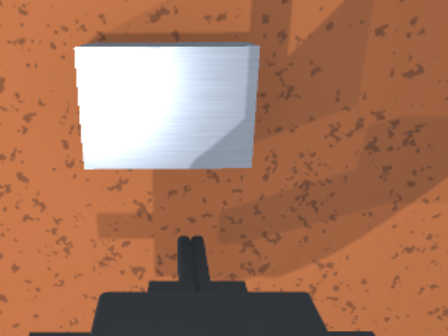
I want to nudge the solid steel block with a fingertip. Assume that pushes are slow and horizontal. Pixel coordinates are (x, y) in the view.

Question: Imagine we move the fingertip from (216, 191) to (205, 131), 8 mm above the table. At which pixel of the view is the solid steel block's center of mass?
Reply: (167, 104)

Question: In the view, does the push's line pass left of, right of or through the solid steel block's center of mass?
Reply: Right of it

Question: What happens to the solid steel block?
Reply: It slides, and turns counterclockwise by about 15° (seen from above).
